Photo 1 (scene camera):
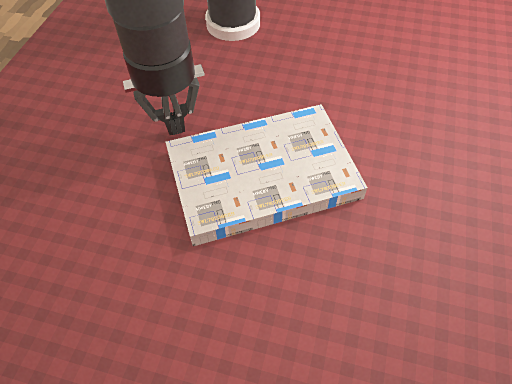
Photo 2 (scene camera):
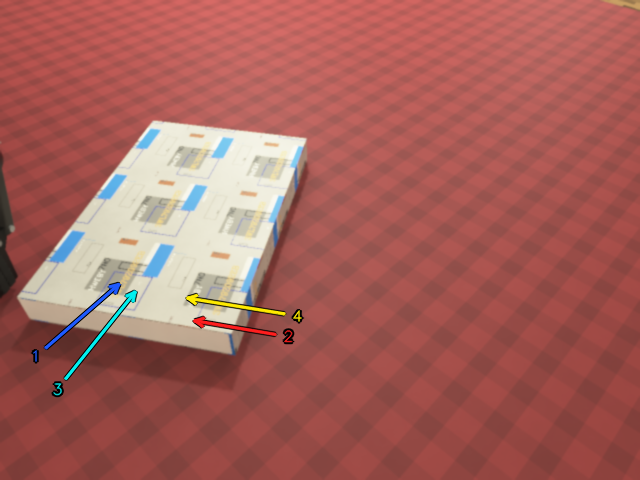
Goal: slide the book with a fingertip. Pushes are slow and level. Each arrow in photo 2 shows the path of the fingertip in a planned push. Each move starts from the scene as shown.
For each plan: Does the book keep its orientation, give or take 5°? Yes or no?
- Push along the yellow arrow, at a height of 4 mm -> No
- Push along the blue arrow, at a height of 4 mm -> Yes
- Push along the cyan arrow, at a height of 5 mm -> Yes
